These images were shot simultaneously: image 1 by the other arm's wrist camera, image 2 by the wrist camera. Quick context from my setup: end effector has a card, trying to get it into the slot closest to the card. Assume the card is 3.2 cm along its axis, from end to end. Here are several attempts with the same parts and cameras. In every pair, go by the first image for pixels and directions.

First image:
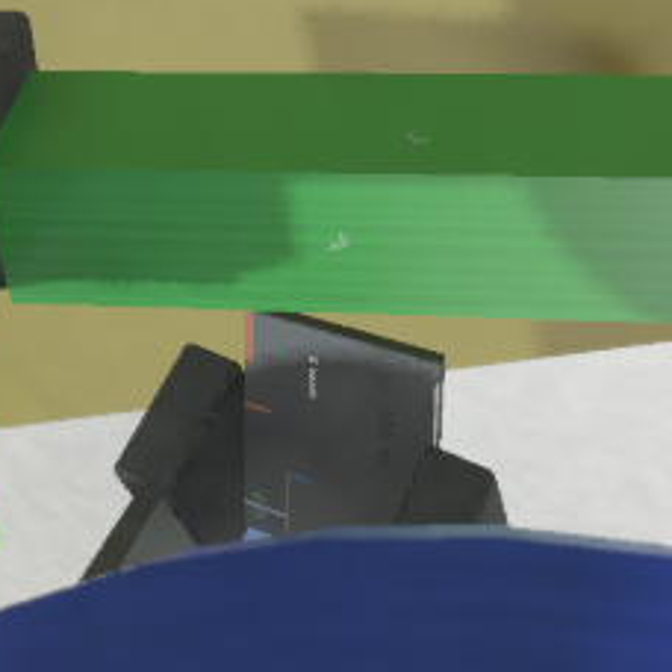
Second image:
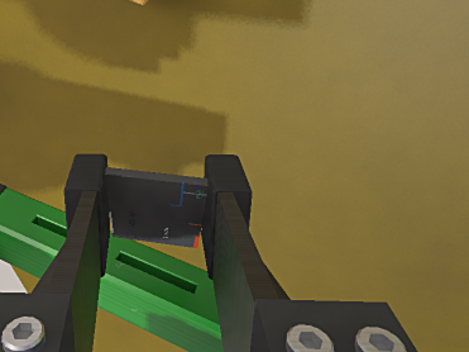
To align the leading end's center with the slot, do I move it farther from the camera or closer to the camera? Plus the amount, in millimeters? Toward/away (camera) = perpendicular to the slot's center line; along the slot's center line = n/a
1.5 mm closer
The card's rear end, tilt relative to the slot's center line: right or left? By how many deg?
4.4° left
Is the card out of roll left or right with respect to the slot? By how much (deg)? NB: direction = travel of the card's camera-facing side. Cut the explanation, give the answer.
17.4° left
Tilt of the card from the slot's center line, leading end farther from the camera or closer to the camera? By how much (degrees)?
9.9° farther
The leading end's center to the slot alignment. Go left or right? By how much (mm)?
1.7 mm left

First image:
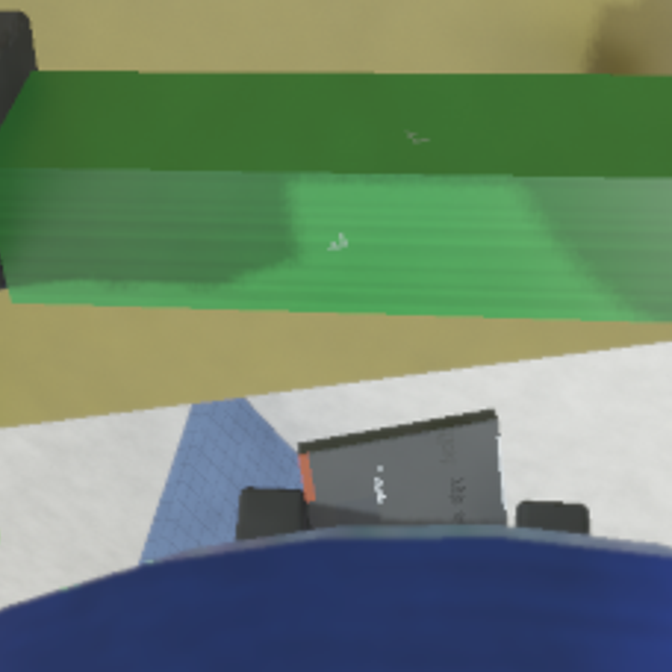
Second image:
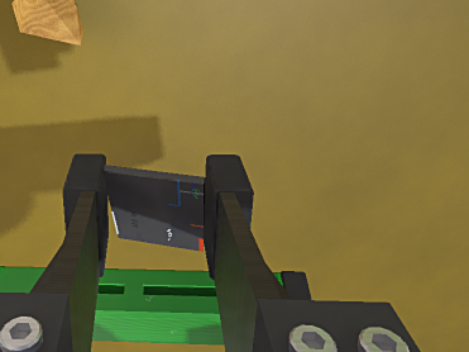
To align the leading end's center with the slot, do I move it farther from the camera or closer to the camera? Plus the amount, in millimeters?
0.6 mm farther
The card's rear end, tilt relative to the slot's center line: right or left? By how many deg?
4.0° right
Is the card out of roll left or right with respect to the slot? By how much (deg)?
11.5° right
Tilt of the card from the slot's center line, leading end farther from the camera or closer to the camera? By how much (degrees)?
5.4° farther
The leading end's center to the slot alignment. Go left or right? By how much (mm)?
7.4 mm left

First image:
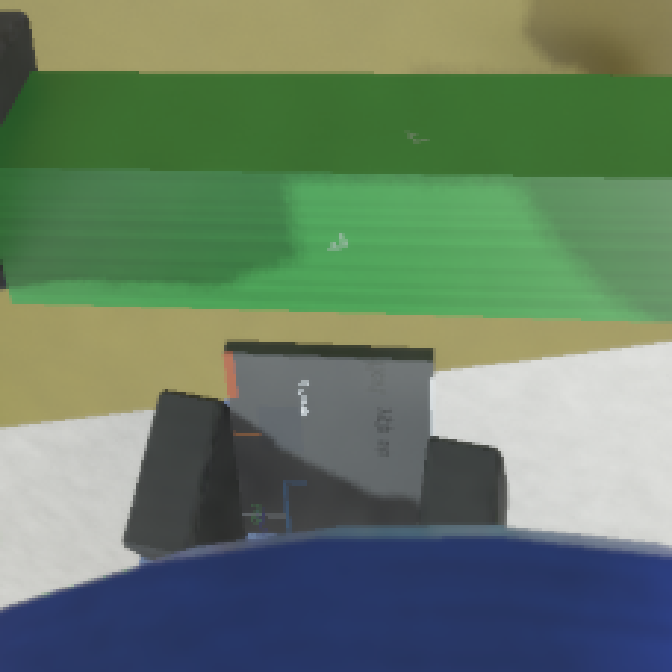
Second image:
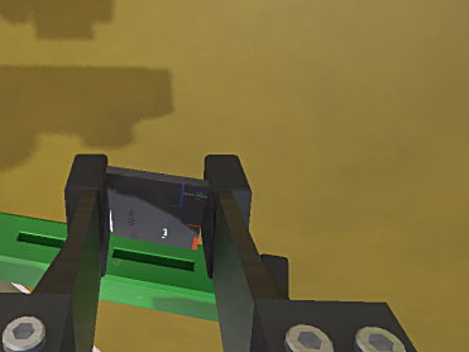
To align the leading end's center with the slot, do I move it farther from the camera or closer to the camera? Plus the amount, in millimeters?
0.1 mm farther
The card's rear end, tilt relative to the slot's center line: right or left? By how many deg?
0.5° left
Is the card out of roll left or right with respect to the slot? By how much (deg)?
0.0°
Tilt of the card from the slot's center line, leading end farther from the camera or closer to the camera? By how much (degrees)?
0.1° closer
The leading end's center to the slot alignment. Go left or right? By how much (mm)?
0.0 mm

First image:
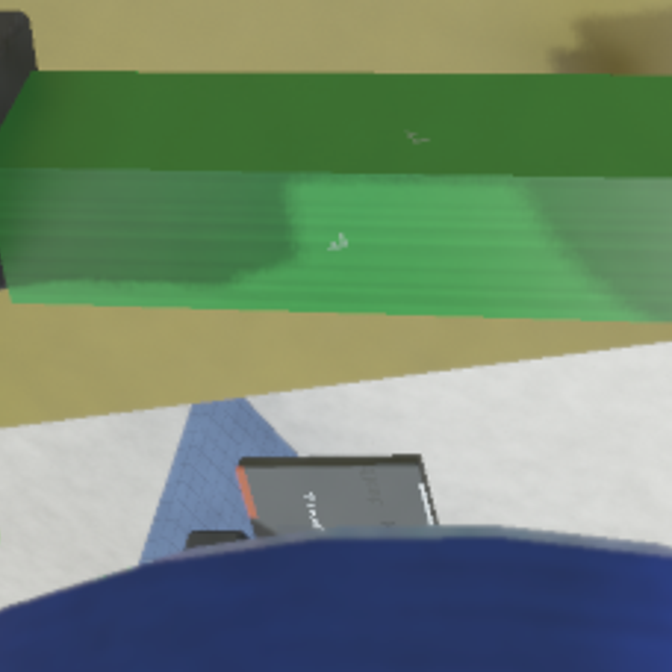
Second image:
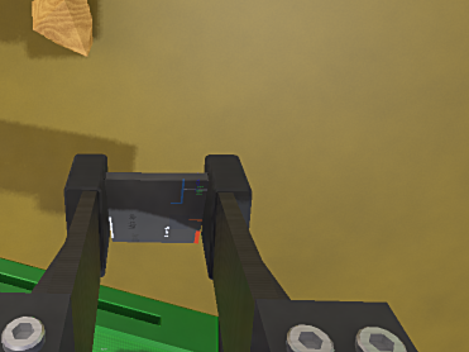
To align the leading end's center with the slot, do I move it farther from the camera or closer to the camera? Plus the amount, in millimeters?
2.2 mm closer
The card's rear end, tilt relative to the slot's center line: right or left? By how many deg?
9.6° right
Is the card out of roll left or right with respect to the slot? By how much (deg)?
7.9° left
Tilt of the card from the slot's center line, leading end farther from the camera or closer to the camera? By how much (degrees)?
15.4° farther
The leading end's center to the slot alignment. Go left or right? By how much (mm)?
1.3 mm right

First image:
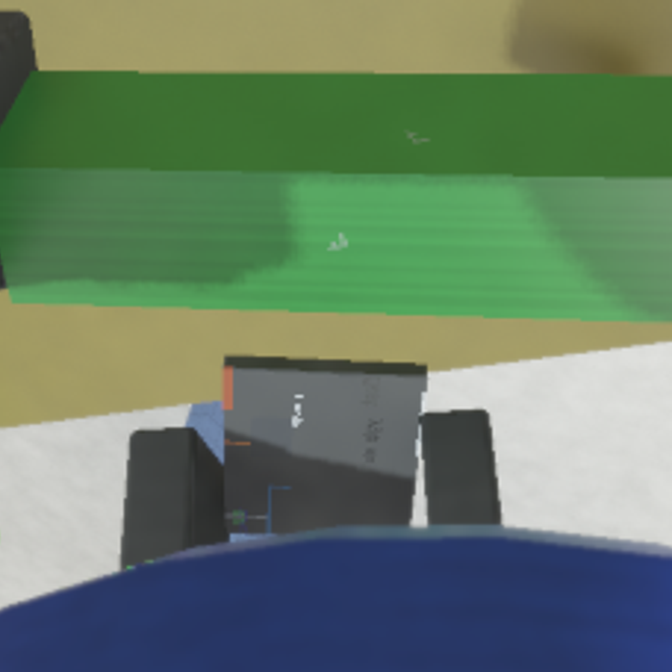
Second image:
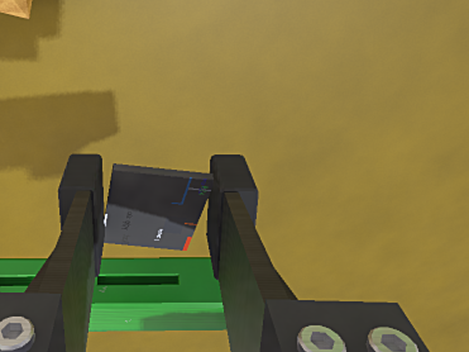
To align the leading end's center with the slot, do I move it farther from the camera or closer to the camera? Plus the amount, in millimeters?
2.1 mm closer
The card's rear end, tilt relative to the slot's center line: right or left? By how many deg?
4.9° left
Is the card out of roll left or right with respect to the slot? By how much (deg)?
3.6° right
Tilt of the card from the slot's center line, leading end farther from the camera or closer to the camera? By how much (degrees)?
2.8° closer
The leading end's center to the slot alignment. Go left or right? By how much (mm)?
0.5 mm right
